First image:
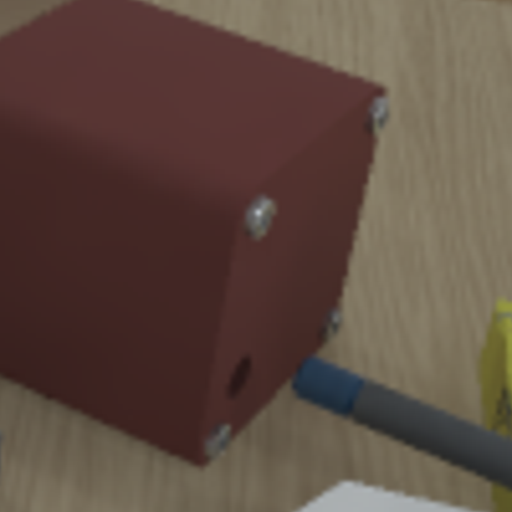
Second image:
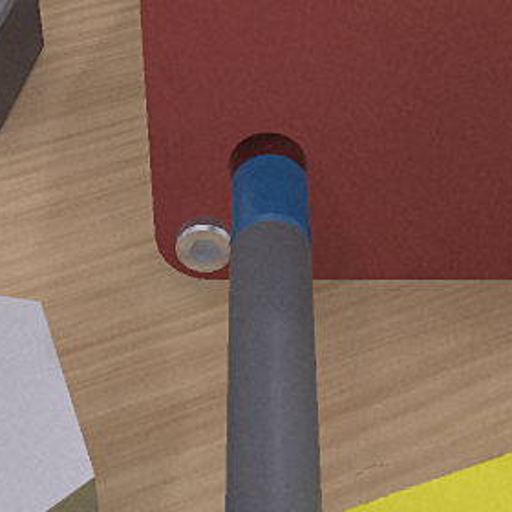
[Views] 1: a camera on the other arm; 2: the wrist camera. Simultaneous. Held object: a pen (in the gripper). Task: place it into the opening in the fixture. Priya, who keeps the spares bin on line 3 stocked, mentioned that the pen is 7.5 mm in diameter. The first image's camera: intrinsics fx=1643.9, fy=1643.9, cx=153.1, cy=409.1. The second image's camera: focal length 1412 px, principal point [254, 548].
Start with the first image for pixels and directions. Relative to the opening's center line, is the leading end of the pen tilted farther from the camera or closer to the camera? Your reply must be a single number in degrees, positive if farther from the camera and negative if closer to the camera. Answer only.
0

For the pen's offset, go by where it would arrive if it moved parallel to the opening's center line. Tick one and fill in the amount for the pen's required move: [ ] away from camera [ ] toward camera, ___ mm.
Away from camera, 3.1 mm

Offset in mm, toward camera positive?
3.1 mm
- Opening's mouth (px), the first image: [239, 377]
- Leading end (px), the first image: [300, 374]
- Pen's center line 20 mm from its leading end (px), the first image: [410, 421]
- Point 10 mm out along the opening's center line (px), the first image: [292, 399]
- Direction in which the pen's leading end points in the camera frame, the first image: [-0.86, -0.39, 0.34]
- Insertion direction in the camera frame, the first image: [-0.86, -0.39, 0.34]
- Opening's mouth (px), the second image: [267, 166]
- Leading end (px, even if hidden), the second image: [269, 181]
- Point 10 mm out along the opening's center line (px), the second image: [268, 225]
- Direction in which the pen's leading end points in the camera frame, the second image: [0.00, -0.76, 0.65]
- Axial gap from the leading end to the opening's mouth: 10.4 mm
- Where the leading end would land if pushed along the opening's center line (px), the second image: [268, 121]
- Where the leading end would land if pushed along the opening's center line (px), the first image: [244, 351]
